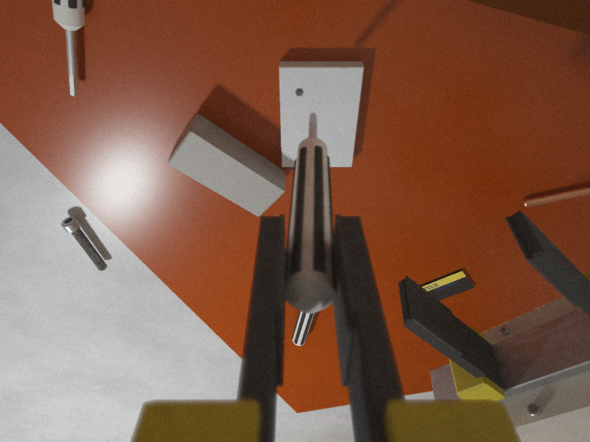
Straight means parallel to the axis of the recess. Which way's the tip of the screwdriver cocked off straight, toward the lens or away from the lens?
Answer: Away
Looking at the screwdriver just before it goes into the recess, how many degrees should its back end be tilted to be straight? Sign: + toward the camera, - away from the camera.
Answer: -5.6°
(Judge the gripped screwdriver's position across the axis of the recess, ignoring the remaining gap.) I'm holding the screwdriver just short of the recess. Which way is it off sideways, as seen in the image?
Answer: Right.
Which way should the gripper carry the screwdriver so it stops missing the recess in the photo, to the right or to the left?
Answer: It should carry it to the left.
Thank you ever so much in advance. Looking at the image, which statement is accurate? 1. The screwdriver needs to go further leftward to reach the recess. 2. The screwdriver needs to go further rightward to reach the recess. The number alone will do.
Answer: 1
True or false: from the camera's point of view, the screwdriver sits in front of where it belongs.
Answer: False
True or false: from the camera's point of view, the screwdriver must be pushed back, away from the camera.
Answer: False
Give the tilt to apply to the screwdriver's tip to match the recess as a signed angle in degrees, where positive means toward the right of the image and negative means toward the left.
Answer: -2.2°
